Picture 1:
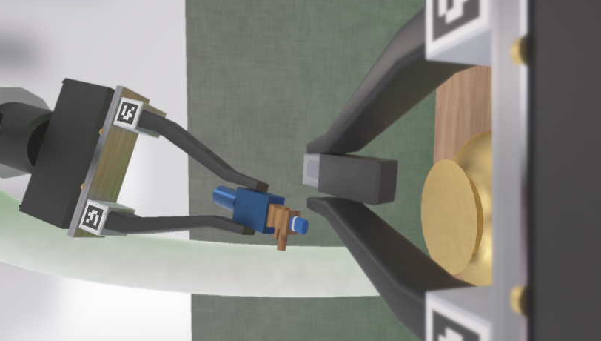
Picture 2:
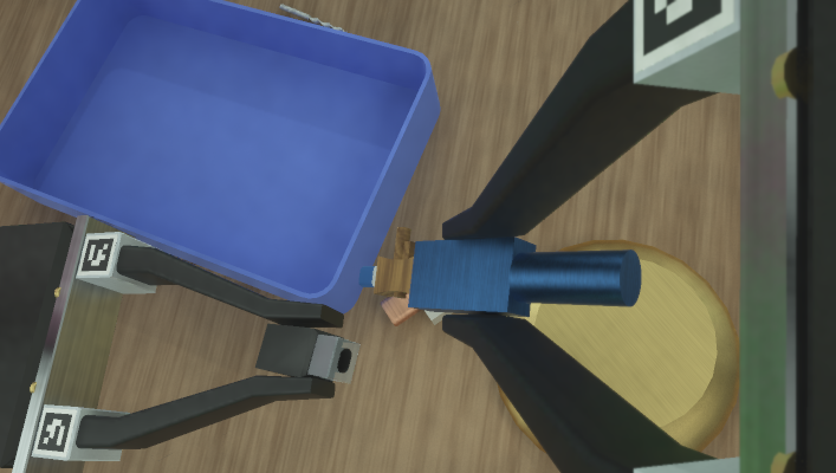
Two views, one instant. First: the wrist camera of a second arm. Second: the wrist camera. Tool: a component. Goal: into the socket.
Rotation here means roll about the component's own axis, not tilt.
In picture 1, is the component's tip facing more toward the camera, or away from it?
Toward
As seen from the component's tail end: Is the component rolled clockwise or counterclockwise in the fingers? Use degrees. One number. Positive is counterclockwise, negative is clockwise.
-10
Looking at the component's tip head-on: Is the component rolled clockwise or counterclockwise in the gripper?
Counterclockwise
